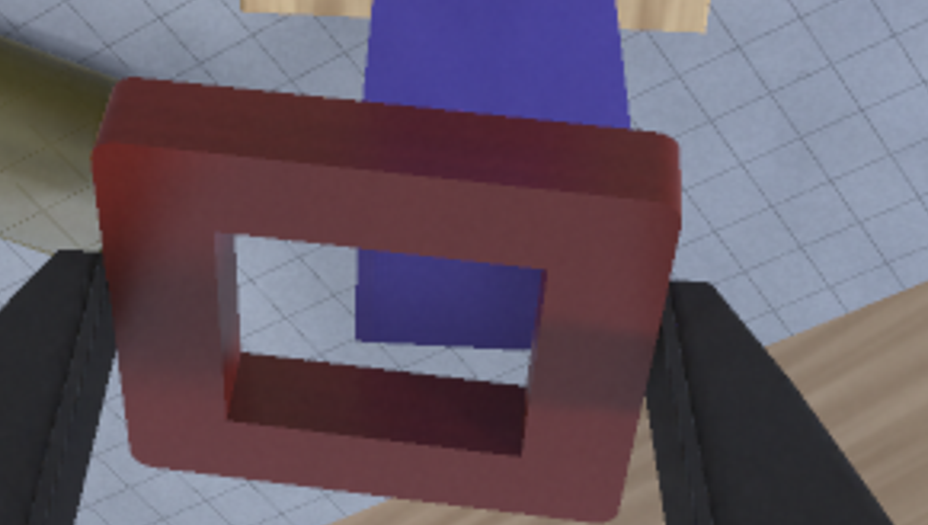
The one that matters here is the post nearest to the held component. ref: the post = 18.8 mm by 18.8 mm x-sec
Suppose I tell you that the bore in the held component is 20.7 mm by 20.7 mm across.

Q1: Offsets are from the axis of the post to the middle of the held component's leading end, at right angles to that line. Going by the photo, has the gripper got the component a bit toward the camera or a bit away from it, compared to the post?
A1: A bit toward the camera, 1.9 mm.

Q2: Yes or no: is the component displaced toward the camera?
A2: Yes

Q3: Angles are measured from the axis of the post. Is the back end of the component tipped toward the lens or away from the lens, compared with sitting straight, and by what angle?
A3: Away from the lens, 9°

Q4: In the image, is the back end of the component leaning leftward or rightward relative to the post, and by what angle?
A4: Leftward, 4°

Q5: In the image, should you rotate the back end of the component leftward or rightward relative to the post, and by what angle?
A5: Rightward, 4°

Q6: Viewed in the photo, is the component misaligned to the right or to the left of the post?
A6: Left
